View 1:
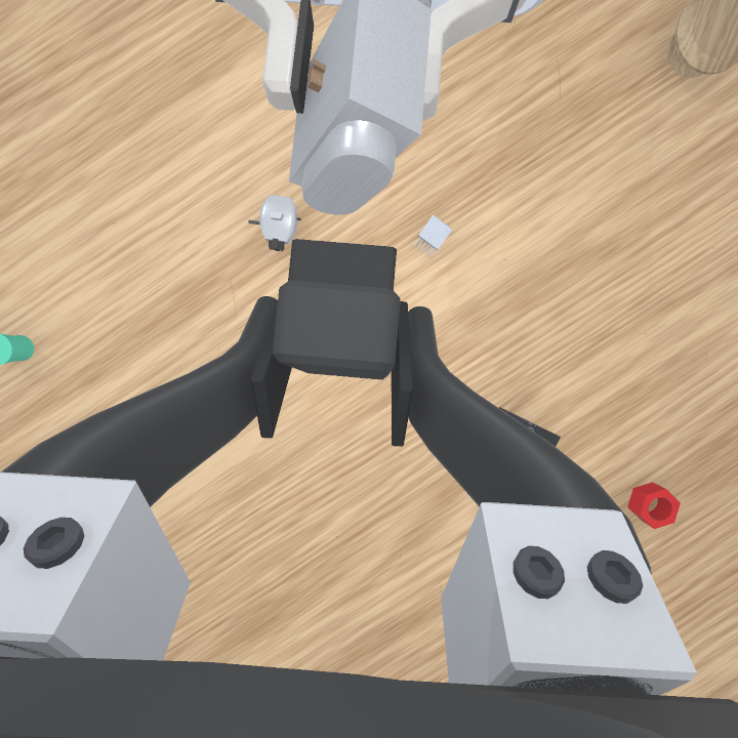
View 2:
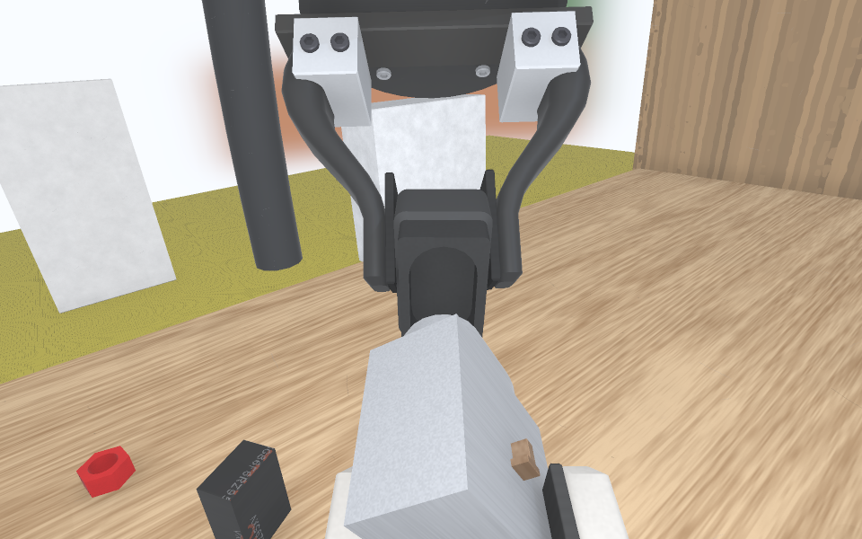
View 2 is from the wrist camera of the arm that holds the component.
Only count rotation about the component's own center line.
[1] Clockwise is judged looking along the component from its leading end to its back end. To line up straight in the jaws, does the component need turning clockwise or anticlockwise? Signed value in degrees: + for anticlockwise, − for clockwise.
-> 30
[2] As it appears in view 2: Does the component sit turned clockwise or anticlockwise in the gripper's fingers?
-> Anticlockwise
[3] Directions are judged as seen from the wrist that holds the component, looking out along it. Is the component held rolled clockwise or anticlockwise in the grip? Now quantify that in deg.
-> 30 degrees anticlockwise
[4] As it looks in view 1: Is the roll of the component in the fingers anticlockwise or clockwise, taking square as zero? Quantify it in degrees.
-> 30 degrees clockwise
